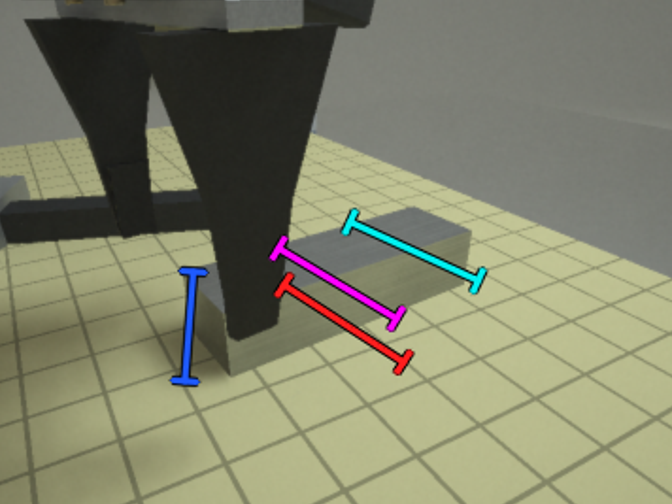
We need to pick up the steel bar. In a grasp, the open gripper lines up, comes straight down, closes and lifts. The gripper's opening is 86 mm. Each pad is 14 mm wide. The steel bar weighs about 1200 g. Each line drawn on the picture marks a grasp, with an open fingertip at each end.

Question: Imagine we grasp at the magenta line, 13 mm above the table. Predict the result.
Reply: It's held firmly, and lifts cleanly.
